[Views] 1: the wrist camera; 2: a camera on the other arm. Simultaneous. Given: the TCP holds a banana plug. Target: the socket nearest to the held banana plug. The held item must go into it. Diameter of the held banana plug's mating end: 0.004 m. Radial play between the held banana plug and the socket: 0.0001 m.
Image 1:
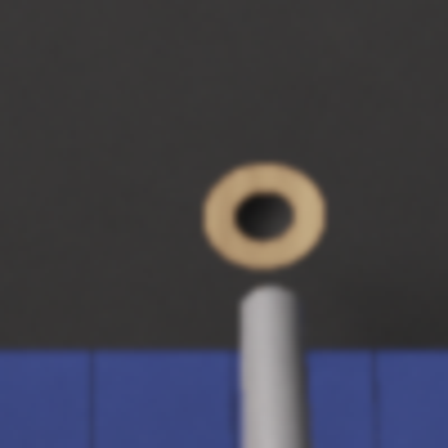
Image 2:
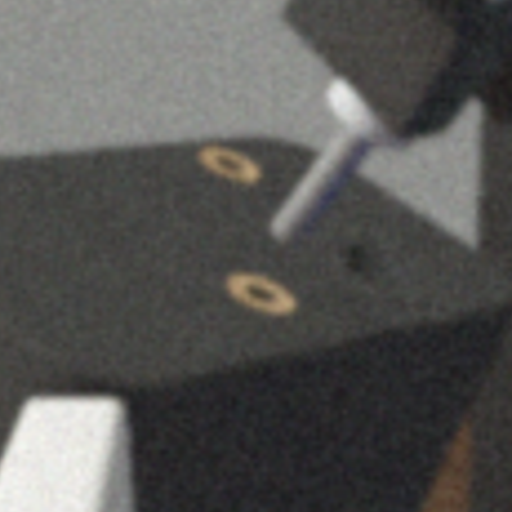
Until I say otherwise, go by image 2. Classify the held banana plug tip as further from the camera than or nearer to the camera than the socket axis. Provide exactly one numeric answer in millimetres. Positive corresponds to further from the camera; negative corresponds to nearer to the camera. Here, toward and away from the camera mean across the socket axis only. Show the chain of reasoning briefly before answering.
Image 2: leading end at [284, 237], socket at [261, 294]
Image 1: leading end at [272, 300], socket at [264, 216]
Let g be the gap along the axis, d the offset away from image 2's camera, and s the offset to the right in image 2
s ≈ 0.0 mm
In image 2 it looks 6.8 mm out along the axis: 0.93 g + 0.38 d = 6.8
In image 1 it looks 0.0 mm across the axis (right is positive): 0.91 d + 0.41 s = 0.0
Solving: g = 7.3 mm, d = 0.0 mm
So: 0.0

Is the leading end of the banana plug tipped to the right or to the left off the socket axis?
Left

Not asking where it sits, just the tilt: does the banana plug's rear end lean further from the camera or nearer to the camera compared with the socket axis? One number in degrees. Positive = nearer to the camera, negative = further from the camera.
8
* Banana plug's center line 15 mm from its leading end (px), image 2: [357, 138]
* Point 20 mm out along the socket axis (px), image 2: [326, 137]
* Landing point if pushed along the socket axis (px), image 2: [261, 294]
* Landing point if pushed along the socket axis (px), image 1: [264, 216]
